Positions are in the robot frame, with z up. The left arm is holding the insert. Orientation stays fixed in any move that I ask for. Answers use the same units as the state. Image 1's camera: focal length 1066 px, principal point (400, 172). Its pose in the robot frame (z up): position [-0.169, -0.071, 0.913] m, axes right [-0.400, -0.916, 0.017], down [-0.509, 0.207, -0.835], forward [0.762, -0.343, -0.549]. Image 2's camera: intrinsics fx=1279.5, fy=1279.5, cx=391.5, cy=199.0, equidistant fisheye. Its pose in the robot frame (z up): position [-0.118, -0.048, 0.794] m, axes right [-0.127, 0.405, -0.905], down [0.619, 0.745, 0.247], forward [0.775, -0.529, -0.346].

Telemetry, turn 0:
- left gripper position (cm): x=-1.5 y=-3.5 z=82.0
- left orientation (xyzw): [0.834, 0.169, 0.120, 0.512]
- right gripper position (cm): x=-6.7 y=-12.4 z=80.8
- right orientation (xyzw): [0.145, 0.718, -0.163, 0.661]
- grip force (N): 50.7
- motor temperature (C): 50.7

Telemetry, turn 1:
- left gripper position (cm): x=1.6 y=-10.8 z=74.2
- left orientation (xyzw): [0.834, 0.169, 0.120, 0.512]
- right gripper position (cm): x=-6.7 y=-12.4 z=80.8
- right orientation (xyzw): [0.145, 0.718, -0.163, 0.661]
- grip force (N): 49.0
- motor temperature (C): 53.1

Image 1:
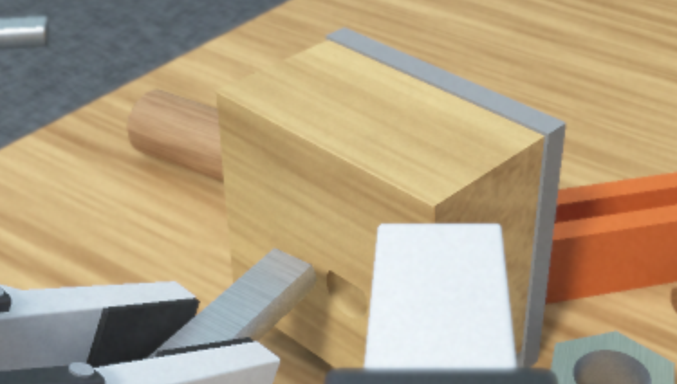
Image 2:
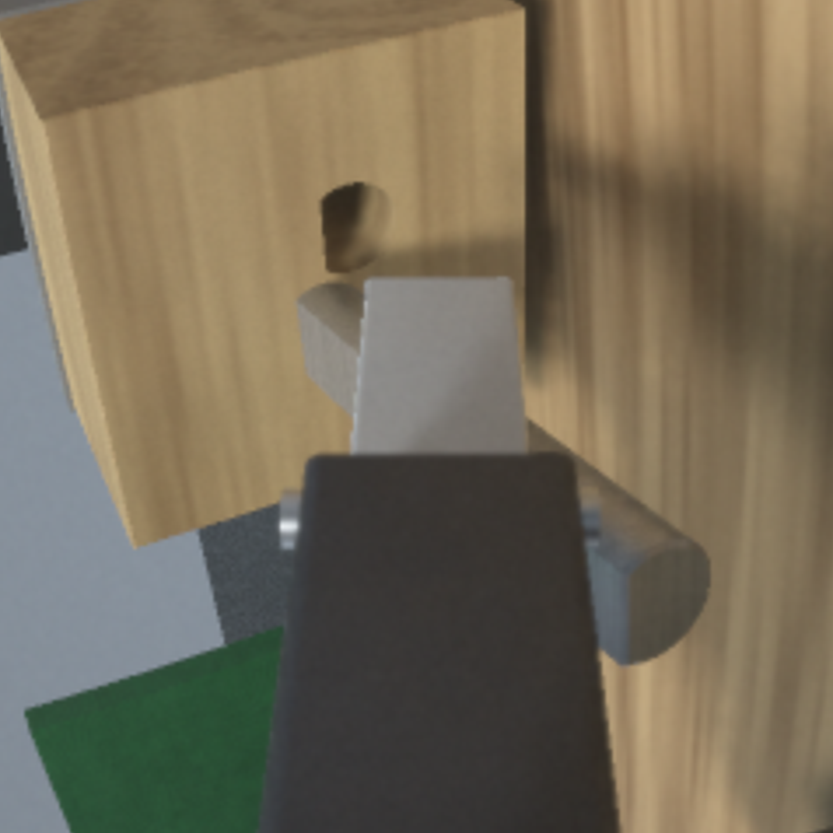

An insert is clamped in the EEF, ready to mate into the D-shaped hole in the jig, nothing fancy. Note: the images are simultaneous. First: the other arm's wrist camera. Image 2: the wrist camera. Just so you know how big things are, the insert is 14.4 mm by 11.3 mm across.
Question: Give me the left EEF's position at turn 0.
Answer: x=-1.5 y=-3.5 z=82.0
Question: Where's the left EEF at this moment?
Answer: x=1.6 y=-10.8 z=74.2
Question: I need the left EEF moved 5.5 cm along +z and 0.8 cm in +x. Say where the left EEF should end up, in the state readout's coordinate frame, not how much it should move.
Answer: x=2.4 y=-10.8 z=79.7
